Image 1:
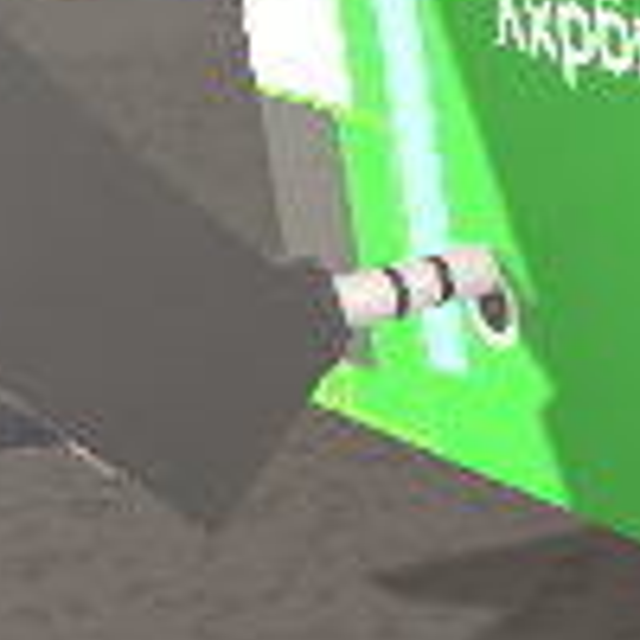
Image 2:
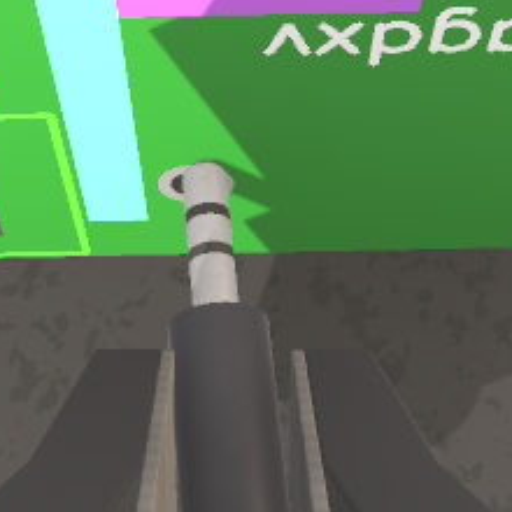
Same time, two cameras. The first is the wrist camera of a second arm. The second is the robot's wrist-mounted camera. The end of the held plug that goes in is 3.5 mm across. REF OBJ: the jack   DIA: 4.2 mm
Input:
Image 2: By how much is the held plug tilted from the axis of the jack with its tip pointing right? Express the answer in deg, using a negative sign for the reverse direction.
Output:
-4
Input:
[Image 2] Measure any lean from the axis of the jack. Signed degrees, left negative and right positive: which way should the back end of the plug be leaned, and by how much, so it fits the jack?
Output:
-4°
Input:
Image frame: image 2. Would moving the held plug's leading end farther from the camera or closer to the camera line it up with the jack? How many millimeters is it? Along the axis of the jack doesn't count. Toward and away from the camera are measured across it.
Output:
farther, 2.8 mm
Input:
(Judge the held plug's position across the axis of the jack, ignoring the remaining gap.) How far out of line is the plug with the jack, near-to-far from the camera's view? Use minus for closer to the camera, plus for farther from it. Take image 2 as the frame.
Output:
-2.8 mm
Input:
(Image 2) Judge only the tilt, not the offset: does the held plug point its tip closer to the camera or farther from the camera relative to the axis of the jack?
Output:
farther
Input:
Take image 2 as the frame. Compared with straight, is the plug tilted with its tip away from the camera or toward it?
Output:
It's tilted with its tip away from the camera.
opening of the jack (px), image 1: (491, 303)
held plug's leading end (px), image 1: (488, 266)
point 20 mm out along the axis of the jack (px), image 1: (229, 387)
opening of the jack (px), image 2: (195, 184)
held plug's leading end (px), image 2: (203, 169)
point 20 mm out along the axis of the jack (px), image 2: (197, 414)
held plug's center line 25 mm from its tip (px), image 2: (230, 464)
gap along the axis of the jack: 0.3 mm
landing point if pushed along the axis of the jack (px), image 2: (203, 167)
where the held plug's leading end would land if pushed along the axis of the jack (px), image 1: (491, 265)
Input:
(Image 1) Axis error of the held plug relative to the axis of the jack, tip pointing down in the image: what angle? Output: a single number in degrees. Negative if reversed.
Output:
2
